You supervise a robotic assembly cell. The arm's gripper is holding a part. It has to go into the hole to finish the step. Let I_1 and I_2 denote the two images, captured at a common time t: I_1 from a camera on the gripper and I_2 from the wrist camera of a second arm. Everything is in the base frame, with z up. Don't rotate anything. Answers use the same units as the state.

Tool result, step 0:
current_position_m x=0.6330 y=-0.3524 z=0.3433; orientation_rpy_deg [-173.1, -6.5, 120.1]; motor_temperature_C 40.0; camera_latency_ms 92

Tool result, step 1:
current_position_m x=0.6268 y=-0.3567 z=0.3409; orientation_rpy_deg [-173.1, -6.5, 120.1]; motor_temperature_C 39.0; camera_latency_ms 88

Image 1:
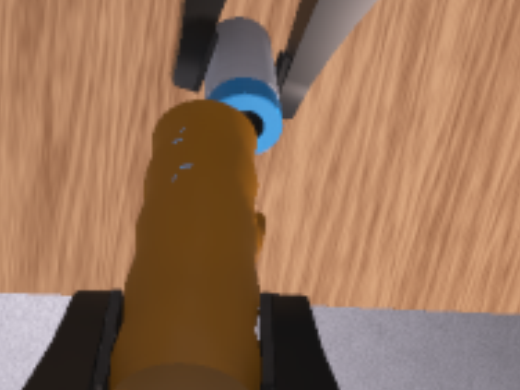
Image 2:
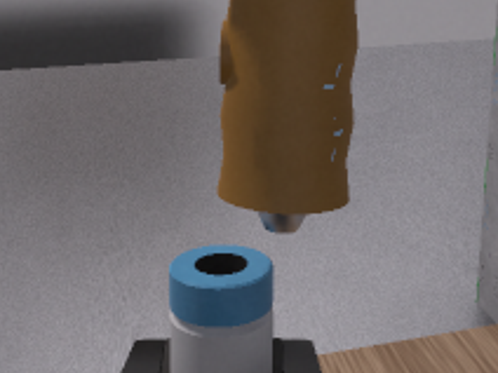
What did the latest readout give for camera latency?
88 ms
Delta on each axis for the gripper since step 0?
x=-0.0062 y=-0.0043 z=-0.0024
